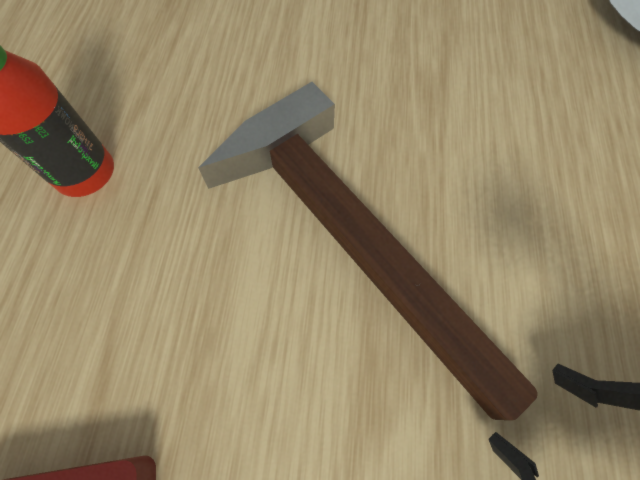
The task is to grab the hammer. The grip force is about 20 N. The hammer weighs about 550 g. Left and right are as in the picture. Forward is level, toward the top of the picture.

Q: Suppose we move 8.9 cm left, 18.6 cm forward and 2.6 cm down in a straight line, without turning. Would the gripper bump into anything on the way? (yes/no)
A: yes
